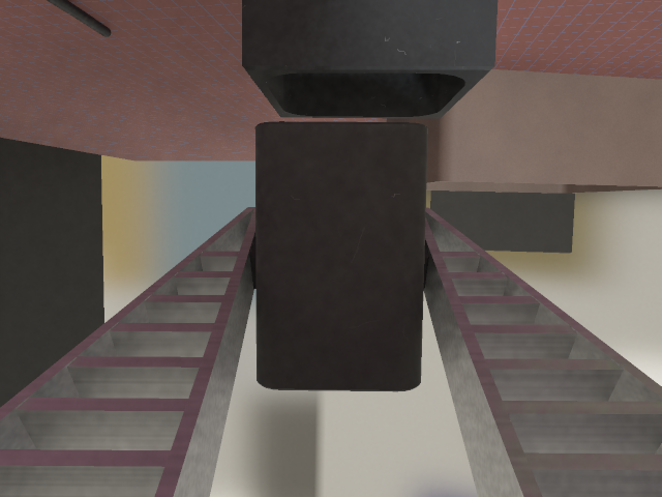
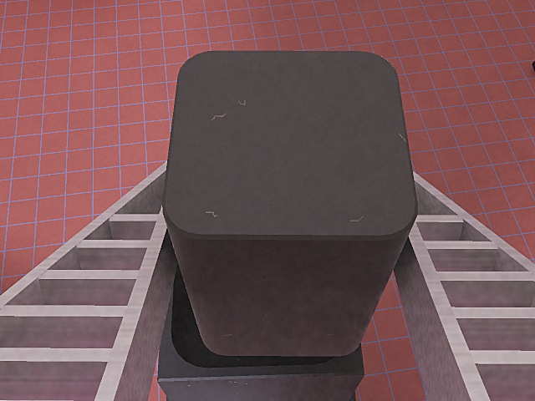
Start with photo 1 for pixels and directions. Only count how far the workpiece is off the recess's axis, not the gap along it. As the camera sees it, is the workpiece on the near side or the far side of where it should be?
the near side
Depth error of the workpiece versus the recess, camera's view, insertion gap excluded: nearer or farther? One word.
nearer
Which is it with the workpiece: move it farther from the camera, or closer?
Move it farther from the camera, 3 mm.
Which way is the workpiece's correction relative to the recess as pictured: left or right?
Right
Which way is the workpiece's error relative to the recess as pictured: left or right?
Left
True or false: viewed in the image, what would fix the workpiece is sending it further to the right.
True
